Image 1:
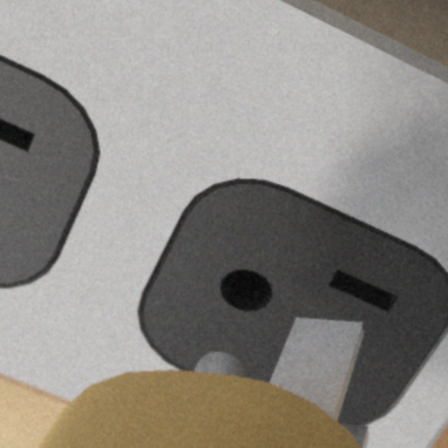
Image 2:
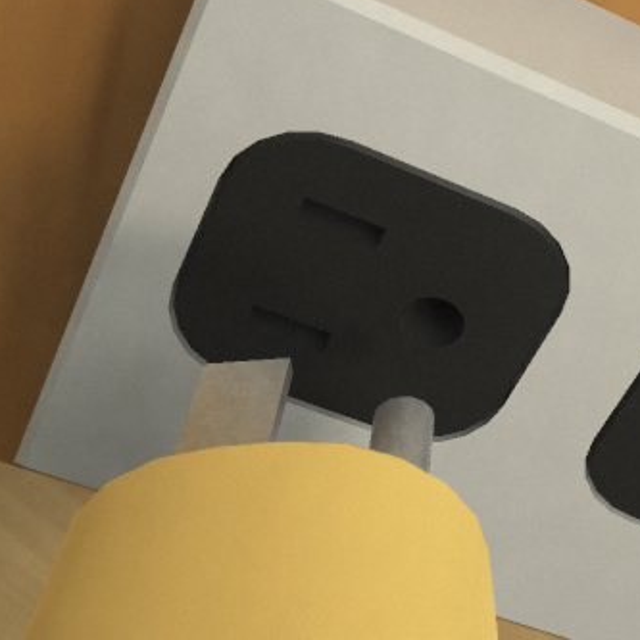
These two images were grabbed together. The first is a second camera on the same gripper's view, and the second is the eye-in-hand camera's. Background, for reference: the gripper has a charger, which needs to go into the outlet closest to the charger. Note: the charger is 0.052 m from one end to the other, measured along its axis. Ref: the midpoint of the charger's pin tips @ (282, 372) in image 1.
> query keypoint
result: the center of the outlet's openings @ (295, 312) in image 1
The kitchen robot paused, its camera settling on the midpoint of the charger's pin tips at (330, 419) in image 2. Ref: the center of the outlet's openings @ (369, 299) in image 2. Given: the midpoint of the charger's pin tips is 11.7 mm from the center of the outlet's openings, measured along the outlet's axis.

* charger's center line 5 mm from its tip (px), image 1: (267, 410)
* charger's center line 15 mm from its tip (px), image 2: (297, 583)
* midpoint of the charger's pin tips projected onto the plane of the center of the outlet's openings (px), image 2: (359, 323)
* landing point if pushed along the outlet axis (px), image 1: (305, 292)

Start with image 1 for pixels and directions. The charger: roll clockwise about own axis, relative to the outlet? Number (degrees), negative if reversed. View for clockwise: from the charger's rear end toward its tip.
-28

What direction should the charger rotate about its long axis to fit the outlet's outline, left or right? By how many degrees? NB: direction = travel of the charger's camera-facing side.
right, 28°

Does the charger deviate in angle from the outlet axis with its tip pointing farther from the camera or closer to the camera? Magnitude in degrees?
0°

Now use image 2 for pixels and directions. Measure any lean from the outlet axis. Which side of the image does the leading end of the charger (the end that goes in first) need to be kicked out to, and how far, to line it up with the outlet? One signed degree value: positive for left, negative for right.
-4°

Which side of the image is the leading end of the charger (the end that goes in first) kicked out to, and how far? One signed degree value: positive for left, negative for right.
4°
